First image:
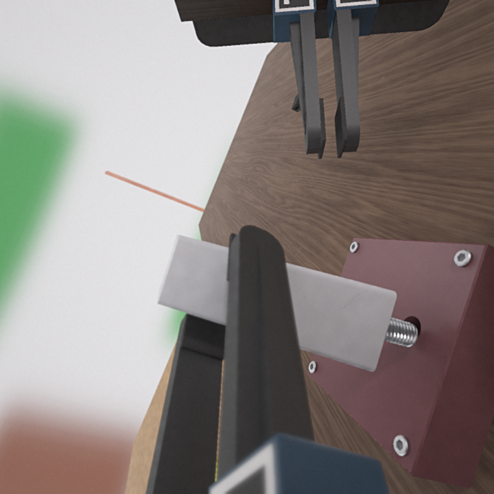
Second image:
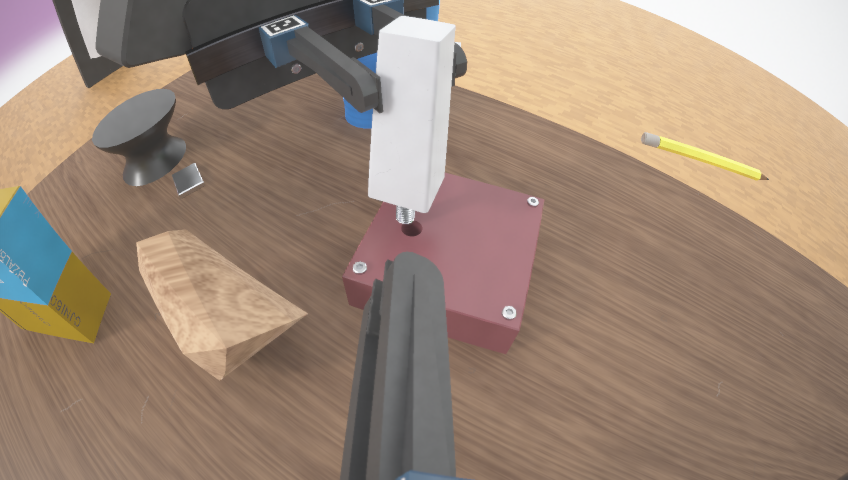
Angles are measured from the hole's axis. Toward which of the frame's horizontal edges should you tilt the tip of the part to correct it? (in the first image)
Toward the bottom edge
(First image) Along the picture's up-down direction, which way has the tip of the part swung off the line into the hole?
Upward
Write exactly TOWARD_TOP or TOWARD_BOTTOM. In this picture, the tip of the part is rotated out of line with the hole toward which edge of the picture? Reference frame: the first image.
TOWARD_TOP
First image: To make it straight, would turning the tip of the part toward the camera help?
No
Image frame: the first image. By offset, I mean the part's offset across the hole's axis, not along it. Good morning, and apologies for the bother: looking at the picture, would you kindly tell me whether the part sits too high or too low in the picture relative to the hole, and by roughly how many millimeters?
Too low, by 2.1 mm
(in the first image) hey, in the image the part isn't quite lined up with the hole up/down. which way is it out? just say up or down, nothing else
down
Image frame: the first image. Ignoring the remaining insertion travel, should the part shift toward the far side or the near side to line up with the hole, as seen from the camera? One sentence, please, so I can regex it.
It should shift toward the far side.
